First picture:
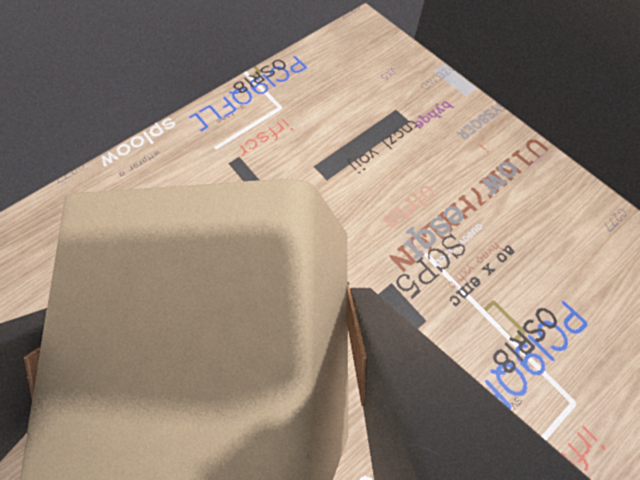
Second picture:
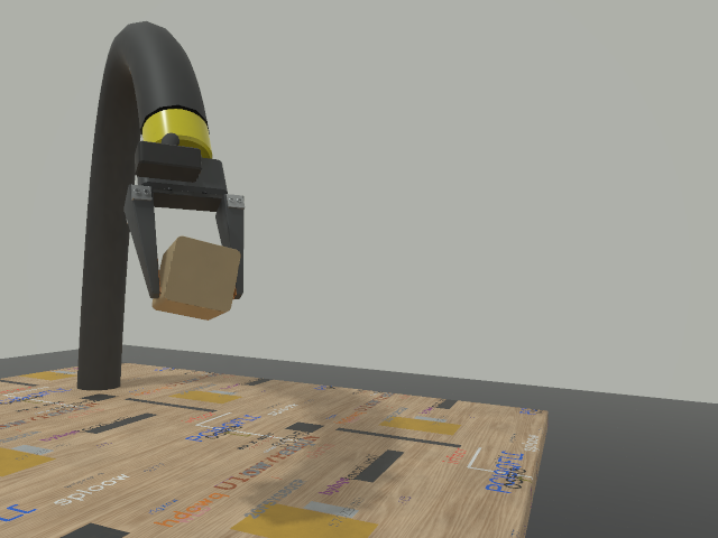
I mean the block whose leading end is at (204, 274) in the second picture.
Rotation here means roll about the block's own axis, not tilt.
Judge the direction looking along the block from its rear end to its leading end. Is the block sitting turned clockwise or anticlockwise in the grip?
anticlockwise
